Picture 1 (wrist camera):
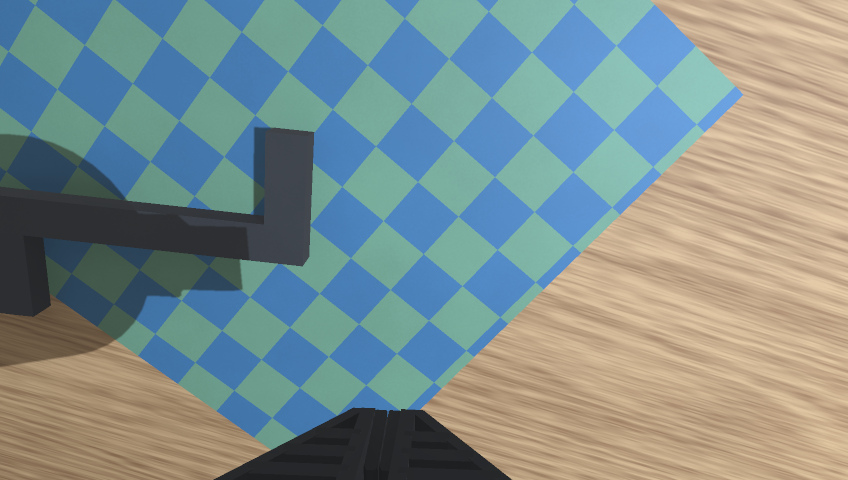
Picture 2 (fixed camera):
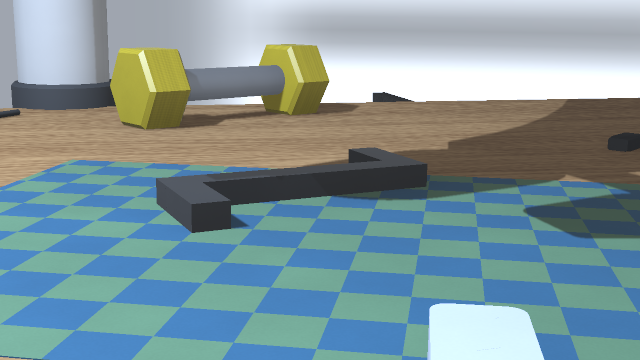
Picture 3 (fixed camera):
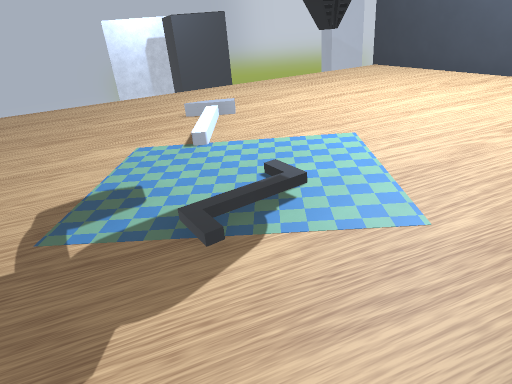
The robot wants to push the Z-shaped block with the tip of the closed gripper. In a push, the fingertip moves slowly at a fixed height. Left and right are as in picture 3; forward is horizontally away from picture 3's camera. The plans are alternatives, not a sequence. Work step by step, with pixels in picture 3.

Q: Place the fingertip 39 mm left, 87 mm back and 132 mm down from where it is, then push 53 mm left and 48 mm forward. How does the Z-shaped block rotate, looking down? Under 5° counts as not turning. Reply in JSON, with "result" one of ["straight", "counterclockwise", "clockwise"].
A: Center of mass: [247, 194]
Path: [300, 199] to [242, 181]
Looking along the push, its line passes 20 mm right of the center of mass.
Pushing on the right turns it counterclockwise.
Answer: {"result": "counterclockwise"}

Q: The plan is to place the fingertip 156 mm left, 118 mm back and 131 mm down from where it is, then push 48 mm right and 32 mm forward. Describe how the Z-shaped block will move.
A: Center of mass: [247, 194]
Path: [160, 226] to [223, 203]
Looking along the push, its line passes 1 mm right of the center of mass.
That leaves almost no lever to turn it.
Answer: It slides along with almost no turn.

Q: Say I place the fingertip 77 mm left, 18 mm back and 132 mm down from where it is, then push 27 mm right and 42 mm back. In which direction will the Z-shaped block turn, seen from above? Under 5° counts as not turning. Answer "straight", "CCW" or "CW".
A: Center of mass: [247, 194]
Path: [257, 172] to [286, 186]
Looking along the push, its line passes 38 mm left of the center of mass.
Pushing on the left turns it clockwise.
Answer: CW

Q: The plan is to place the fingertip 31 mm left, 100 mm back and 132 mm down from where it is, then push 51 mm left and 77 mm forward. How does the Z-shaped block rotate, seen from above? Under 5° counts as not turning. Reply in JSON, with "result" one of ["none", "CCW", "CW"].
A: Center of mass: [247, 194]
Path: [312, 205] to [253, 175]
Looking along the push, its line passes 31 mm right of the center of mass.
Pushing on the right turns it counterclockwise.
Answer: {"result": "CCW"}

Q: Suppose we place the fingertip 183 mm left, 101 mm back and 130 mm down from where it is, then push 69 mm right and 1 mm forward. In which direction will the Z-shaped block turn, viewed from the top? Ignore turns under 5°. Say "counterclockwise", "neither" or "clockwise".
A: Center of mass: [247, 194]
Path: [133, 216] to [214, 210]
Looking along the push, its line passes 28 mm right of the center of mass.
Pushing on the right turns it counterclockwise.
Answer: counterclockwise

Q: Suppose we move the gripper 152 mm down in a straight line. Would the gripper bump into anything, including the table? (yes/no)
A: Path of the gripper's tip: [328, 29] to [327, 178]
Height above the table: 137 mm to -15 mm
After 137 mm, a finger hits the table at [324, 163].
Answer: yes

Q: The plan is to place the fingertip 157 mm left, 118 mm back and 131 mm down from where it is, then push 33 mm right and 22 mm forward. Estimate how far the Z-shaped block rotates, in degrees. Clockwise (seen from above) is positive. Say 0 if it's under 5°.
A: Center of mass: [247, 194]
Path: [158, 225] to [203, 209]
Looking along the push, its line passes 1 mm left of the center of mass.
That leaves almost no lever to turn it.
Answer: 0

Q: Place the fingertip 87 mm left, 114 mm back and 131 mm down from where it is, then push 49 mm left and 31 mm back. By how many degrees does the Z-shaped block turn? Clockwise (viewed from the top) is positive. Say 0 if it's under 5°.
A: Center of mass: [247, 194]
Path: [246, 217] to [179, 242]
Looking along the push, its line passes 36 mm left of the center of mass.
Pushing on the left turns it clockwise.
Answer: 12
